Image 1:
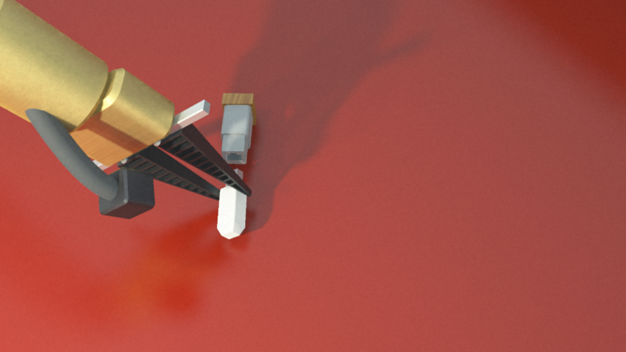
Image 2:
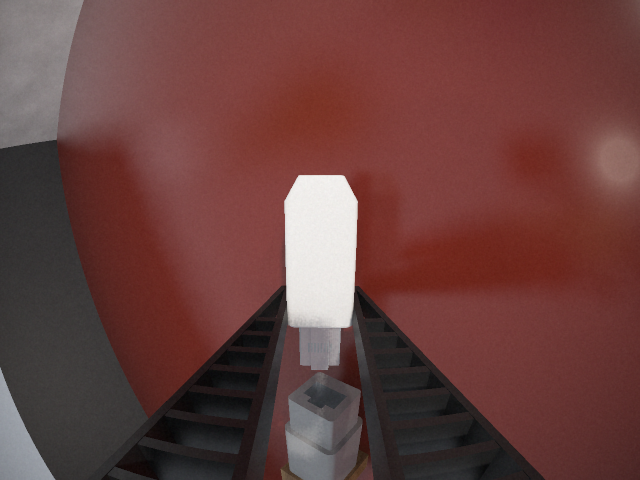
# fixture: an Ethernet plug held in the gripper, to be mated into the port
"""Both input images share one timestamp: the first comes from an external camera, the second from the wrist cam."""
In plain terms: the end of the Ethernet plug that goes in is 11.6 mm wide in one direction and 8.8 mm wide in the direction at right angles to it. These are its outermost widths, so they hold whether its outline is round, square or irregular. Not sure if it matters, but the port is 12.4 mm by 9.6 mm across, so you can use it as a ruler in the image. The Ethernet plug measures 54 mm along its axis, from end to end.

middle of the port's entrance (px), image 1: (233, 157)
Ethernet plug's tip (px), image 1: (234, 172)
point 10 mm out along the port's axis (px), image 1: (232, 167)
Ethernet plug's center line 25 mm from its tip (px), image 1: (232, 200)
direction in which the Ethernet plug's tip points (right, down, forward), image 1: [-0.01, -0.86, 0.52]
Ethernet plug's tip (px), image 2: (319, 359)
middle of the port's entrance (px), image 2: (324, 394)
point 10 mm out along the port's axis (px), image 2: (325, 372)
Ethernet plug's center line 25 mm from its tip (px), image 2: (320, 285)
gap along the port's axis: 14 mm
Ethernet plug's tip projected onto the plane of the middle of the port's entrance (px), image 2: (319, 392)
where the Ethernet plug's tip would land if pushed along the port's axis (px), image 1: (236, 157)
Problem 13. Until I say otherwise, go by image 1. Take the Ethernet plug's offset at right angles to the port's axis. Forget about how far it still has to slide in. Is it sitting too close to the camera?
Yes
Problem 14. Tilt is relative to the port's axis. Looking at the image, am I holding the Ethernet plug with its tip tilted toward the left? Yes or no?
Yes
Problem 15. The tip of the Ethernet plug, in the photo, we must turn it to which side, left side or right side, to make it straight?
right
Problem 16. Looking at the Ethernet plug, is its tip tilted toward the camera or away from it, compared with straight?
toward
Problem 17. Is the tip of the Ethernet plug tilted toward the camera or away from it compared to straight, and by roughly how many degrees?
Toward the camera, 2°
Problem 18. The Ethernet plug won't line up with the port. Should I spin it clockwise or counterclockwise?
Spin it 36° clockwise.
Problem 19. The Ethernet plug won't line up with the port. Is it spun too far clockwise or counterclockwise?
It's spun 36° too far counterclockwise.
